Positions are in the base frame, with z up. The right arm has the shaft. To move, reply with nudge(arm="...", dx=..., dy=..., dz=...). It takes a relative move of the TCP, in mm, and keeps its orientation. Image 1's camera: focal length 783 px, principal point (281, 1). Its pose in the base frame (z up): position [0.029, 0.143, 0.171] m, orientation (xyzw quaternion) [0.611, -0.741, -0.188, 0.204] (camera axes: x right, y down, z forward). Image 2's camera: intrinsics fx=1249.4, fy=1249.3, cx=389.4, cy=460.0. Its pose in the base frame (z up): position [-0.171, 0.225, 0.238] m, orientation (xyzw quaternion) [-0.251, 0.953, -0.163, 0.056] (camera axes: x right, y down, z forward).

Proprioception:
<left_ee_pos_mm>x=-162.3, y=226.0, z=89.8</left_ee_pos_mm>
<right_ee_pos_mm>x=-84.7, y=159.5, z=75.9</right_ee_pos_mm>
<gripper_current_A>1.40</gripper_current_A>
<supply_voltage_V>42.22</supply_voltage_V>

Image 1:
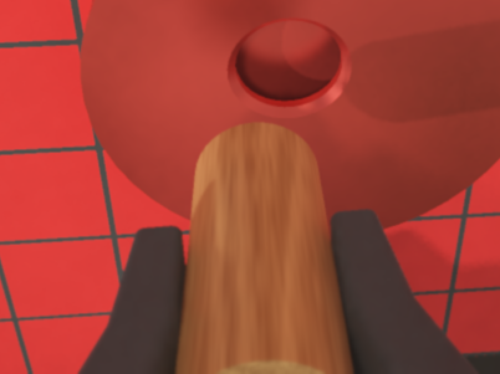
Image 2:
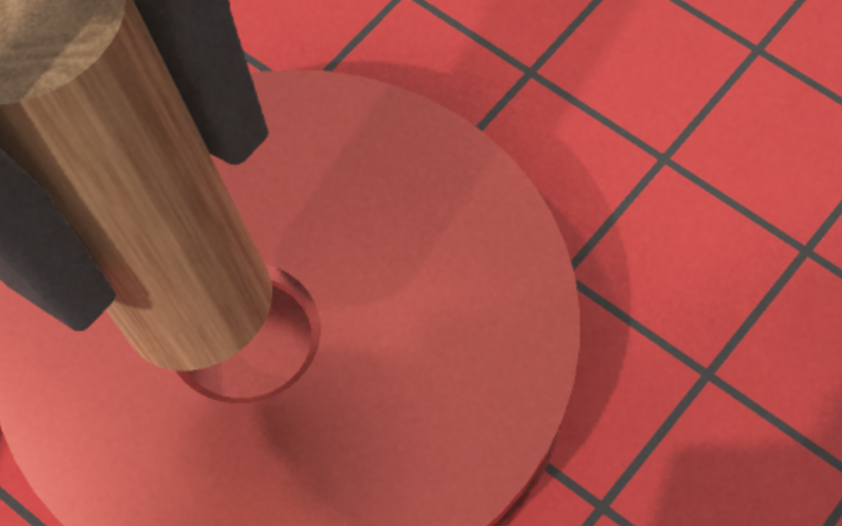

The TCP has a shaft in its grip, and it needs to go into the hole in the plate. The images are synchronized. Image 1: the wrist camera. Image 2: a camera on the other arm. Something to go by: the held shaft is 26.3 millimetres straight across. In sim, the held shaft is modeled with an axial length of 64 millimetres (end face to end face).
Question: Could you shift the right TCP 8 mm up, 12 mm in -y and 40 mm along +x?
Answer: nudge(arm="right", dx=40.0, dy=-12.0, dz=8.0)
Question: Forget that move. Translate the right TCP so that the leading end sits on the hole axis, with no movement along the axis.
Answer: nudge(arm="right", dx=2.4, dy=-10.1, dz=0.0)
